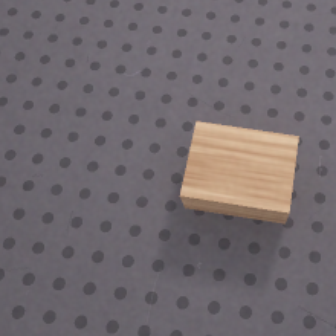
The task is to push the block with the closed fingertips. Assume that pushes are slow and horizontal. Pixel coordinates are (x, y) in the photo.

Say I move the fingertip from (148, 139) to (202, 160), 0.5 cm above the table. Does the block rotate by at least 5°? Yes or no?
No
